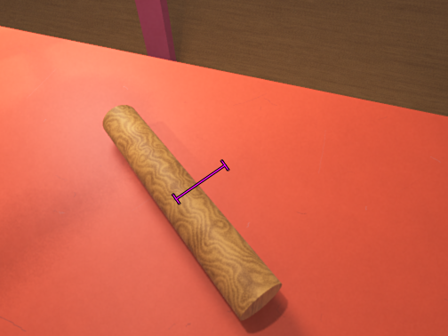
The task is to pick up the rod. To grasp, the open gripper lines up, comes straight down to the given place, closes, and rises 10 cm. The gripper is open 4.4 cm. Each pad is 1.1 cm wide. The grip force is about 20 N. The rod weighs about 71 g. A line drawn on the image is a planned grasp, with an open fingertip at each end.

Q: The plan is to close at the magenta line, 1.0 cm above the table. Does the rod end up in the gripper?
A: No.
